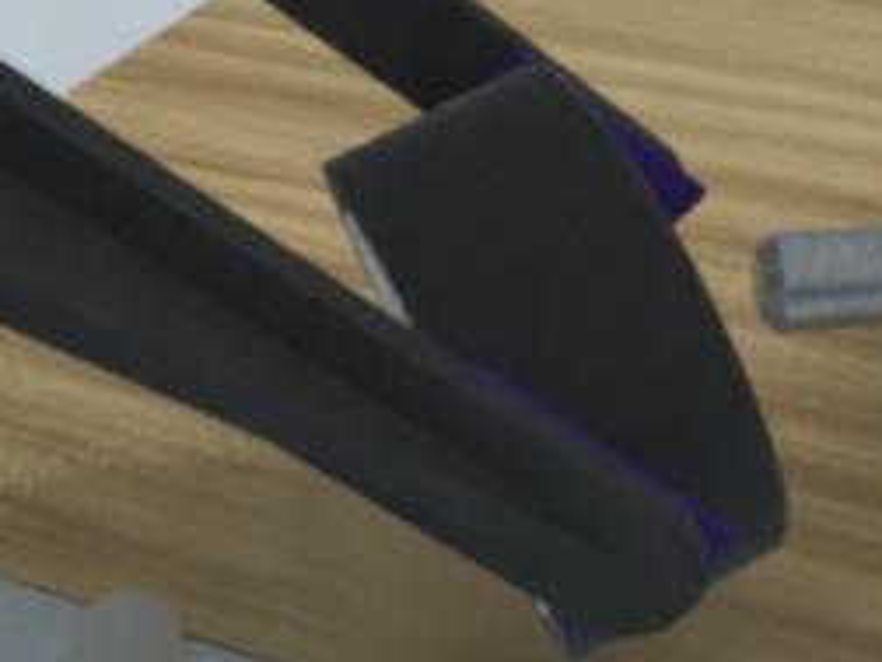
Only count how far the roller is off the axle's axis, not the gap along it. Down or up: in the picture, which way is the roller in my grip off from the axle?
down

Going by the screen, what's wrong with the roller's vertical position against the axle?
It's low

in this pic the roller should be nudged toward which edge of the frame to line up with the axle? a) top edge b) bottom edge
a

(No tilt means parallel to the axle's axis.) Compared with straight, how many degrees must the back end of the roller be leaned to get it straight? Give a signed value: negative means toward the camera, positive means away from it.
+5°

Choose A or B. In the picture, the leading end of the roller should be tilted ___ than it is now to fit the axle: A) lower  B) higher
A

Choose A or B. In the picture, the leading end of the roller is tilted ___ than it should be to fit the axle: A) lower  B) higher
B
